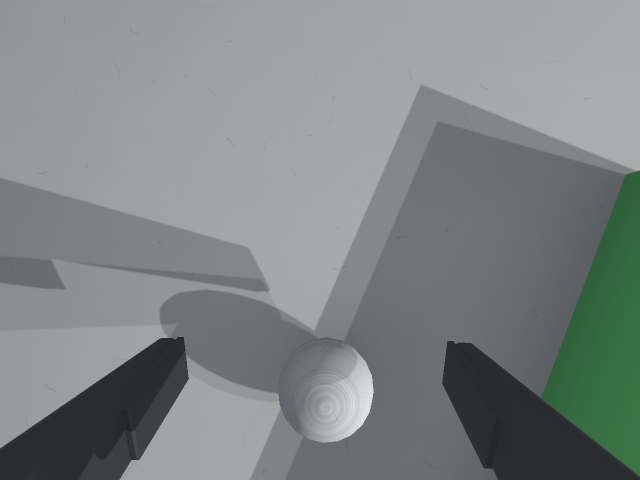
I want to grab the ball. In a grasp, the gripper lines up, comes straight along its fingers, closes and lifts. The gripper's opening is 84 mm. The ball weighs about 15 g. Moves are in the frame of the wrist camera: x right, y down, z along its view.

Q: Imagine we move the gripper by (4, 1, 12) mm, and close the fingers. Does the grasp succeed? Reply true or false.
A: false

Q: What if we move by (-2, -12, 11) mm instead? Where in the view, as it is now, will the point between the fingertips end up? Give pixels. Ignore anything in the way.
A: (307, 314)
